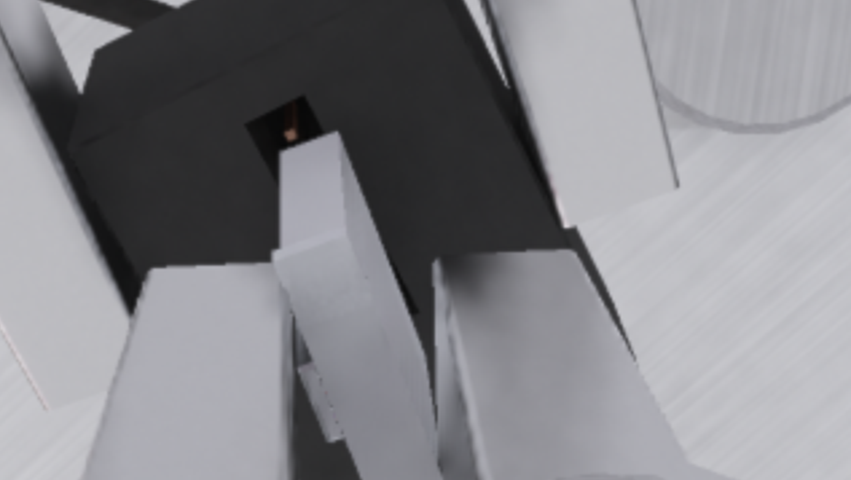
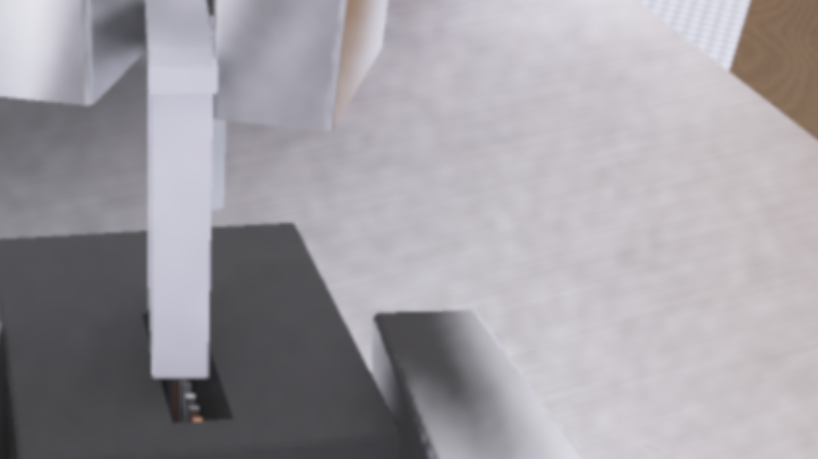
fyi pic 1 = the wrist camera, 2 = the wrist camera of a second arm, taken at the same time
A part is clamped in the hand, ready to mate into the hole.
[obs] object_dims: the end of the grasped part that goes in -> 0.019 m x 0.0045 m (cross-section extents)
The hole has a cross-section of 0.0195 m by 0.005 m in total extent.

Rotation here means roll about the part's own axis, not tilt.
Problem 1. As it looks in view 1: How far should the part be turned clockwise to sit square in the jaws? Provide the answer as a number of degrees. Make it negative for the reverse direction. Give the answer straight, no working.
18.4
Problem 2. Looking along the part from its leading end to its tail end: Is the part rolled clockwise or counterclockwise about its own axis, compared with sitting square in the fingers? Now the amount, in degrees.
clockwise, 18.4°
